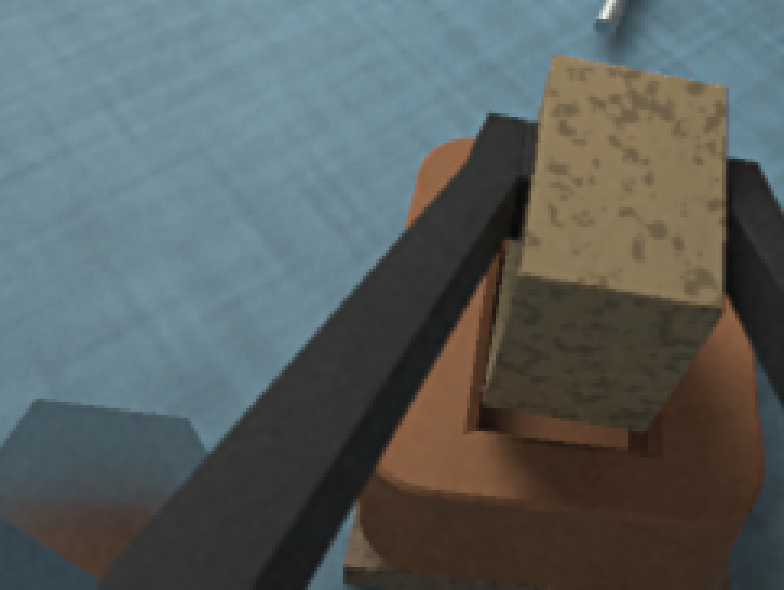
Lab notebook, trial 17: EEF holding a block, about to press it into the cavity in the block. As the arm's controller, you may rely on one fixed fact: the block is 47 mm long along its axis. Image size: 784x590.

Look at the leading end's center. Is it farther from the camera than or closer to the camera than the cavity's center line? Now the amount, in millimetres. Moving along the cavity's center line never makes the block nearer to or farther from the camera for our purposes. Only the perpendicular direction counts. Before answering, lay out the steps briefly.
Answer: Leading end at (575, 314), cavity at (570, 335)
Gap along the axis ≈ 6.6 mm
Pushed straight in, it lands at (569, 337)
Its miss has a component of 2.2 px closer to the camera
Scale that way ≈ 4.93 px/mm
Offset = 2.2 / 4.93 = 0.4 mm
Final answer: closer, 0.4 mm
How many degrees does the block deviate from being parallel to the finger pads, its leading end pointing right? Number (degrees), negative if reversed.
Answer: 0
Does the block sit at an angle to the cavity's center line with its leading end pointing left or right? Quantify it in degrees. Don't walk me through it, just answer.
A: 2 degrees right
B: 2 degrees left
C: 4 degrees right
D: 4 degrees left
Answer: D
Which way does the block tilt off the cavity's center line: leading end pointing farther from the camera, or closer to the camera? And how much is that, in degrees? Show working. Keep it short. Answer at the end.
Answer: If it were straight, the block would be seen about 37° from end-on
It's seen about 26° from end-on
Its back end leans 37 - 26 = 11° closer to the camera, so its leading end points farther from the camera
Final answer: farther, 11 degrees
